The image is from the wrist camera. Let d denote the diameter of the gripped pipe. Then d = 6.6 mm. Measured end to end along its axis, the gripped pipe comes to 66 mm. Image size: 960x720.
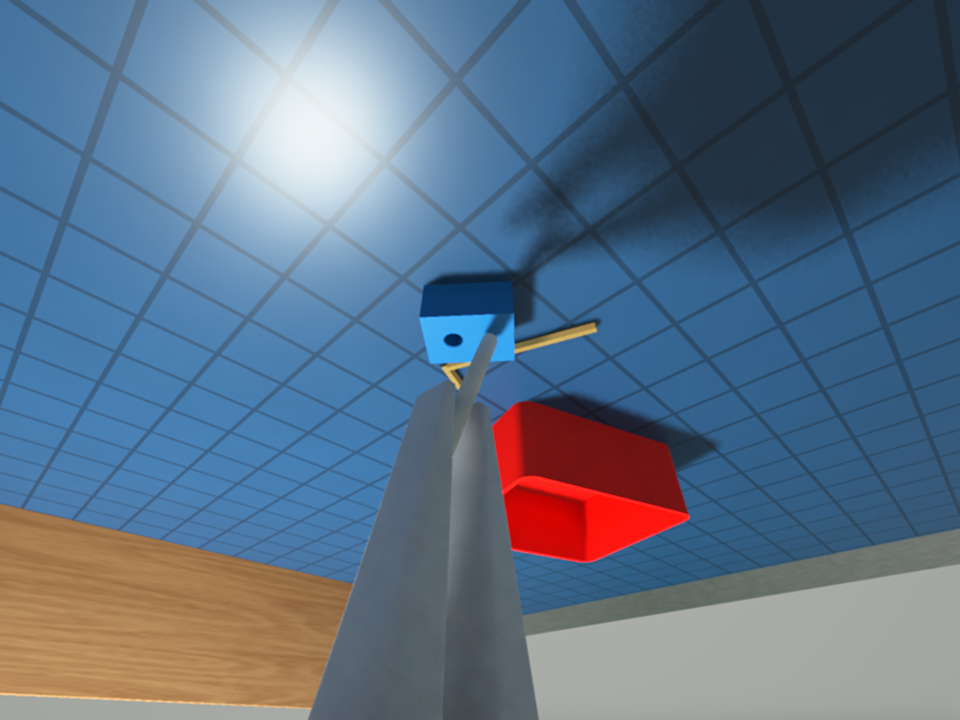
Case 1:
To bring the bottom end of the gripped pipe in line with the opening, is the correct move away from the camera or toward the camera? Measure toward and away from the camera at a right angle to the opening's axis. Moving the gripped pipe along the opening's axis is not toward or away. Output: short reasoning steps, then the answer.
Tip at [489, 340], opening at [453, 340]
Gap along the axis ≈ 3.8 mm
Pushed straight in, it lands at [489, 333]
Its miss has a component of 8.2 px toward the camera
Scale that way ≈ 1.64 px/mm
Offset = 8.2 / 1.64 = 5.0 mm
=> Away

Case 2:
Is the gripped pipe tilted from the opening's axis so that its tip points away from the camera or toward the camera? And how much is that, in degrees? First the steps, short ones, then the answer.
If it were straight, the gripped pipe would be seen about 47° from end-on
It's seen about 32° from end-on
Its back end leans 47 - 32 = 15° toward the camera, so its tip points away from the camera
=> Away, 15°

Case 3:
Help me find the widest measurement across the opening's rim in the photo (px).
19 px

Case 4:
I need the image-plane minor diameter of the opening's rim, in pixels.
13 px

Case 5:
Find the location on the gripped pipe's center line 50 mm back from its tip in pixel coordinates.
[457, 417]

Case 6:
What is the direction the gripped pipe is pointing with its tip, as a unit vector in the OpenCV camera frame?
[0.22, -0.53, 0.82]

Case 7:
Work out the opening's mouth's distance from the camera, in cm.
18.9 cm
